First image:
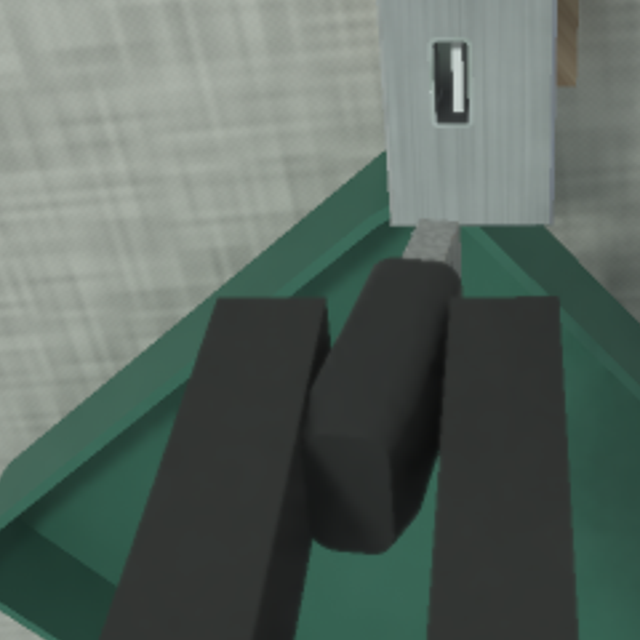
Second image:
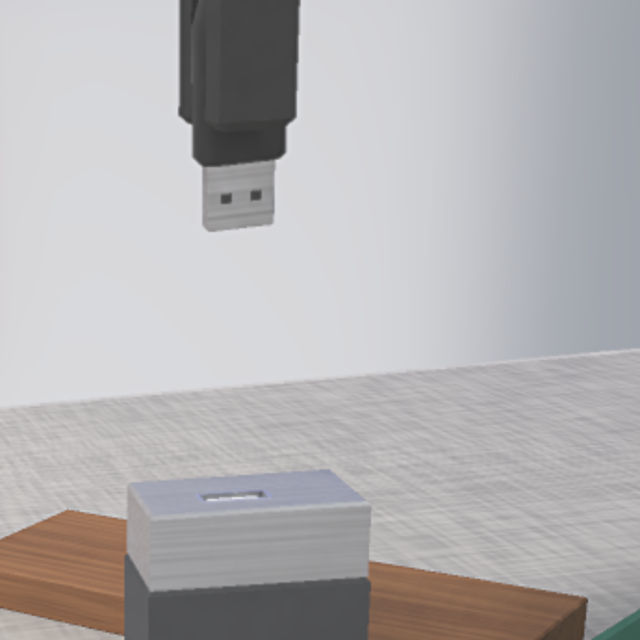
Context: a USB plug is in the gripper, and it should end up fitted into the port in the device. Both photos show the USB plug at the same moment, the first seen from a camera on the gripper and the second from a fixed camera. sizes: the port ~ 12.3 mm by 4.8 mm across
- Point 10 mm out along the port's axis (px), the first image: [448, 113]
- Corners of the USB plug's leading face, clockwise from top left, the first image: [419, 217], [460, 220], [462, 317], [423, 314]
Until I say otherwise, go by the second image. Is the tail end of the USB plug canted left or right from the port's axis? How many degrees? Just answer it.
1° left
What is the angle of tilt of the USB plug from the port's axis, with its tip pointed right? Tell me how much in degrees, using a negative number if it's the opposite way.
1
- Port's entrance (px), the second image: [233, 495]
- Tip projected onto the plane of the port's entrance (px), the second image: [232, 494]
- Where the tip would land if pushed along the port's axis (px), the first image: [456, 83]
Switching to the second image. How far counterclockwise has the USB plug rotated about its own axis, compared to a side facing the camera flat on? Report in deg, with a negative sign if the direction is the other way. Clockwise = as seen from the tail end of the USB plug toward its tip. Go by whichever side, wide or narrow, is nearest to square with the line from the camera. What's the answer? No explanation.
14
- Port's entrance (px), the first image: [451, 83]
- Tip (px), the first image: [441, 268]
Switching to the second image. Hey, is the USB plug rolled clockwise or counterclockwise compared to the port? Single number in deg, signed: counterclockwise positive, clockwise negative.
0
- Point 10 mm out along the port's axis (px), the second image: [234, 445]
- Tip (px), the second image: [237, 225]
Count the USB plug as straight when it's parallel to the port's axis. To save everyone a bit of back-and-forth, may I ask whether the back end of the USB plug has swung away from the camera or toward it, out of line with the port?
Toward
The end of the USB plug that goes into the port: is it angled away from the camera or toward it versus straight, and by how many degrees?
Away from the camera, 9°
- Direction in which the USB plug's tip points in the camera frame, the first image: [0.14, -0.52, 0.84]
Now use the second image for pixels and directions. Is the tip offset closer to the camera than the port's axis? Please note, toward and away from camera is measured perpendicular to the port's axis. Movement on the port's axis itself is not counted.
No
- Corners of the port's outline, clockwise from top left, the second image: [198, 494], [262, 490], [268, 497], [204, 501]
